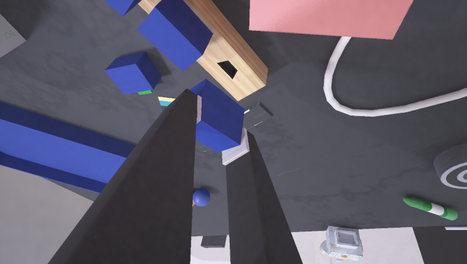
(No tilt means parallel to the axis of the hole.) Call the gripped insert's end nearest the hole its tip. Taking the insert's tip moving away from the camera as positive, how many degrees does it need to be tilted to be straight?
7°
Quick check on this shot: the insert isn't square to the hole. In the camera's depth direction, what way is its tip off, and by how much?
Toward the camera, 7°
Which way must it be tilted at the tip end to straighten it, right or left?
right
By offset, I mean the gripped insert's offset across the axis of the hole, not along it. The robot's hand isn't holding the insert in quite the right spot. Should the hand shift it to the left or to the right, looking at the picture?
It should shift it to the right.
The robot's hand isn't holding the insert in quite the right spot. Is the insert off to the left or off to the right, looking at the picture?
It's off to the left.
